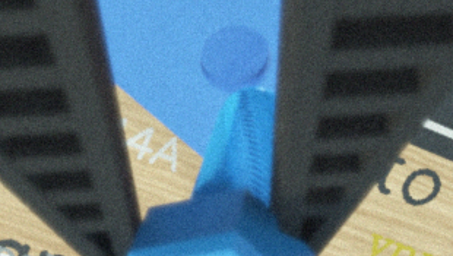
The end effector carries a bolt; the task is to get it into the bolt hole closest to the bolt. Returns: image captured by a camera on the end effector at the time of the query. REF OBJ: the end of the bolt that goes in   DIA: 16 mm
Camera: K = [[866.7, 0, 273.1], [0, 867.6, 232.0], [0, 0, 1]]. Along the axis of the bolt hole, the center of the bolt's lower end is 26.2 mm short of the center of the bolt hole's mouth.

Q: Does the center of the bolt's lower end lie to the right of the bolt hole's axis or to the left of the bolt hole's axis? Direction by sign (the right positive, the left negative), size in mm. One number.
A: 1
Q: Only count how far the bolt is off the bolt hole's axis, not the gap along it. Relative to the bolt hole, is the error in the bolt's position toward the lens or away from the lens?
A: Away from the lens
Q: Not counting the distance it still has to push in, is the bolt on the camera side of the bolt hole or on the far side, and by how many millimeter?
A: On the far side, 4 mm.
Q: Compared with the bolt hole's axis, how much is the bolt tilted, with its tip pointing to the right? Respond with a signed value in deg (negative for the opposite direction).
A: 10
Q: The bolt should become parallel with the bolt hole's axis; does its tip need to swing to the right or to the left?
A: left
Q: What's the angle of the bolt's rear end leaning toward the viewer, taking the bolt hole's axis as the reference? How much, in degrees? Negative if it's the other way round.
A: 6
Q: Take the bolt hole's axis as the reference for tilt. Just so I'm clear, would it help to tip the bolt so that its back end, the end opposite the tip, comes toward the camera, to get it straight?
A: No
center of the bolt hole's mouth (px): [236, 60]
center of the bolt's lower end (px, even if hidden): [255, 121]
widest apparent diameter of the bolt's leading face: 68 px
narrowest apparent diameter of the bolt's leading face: 64 px
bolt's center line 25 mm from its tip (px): [244, 168]
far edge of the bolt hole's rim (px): [244, 93]
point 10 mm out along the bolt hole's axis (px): [240, 75]
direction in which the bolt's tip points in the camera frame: [0.06, -0.47, 0.88]
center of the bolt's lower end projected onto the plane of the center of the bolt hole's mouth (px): [243, 76]
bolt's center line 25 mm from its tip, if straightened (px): [269, 175]
